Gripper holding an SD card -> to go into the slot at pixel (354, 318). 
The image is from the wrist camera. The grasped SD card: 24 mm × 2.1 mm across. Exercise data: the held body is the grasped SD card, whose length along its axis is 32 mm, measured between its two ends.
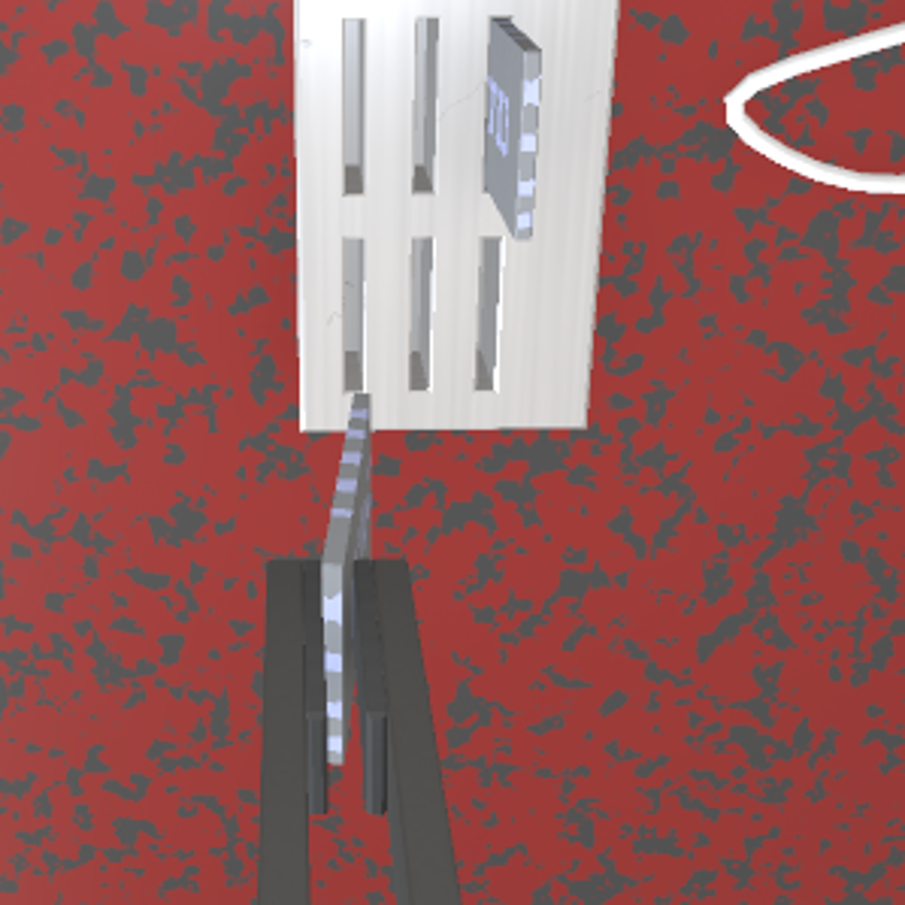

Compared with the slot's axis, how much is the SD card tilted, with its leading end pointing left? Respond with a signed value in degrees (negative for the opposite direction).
-9
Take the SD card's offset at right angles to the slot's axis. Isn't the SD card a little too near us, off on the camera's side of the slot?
No
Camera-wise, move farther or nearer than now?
Nearer
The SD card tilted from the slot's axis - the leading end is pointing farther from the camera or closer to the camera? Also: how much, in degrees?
1° farther
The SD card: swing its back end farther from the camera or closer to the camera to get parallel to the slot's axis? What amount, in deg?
1° farther
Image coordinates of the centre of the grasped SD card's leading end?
[362, 477]
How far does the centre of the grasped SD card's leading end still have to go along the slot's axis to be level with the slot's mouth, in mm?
26 mm
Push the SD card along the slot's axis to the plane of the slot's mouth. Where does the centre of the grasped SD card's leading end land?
[350, 372]
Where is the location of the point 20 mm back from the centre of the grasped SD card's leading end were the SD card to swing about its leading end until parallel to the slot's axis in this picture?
[374, 587]
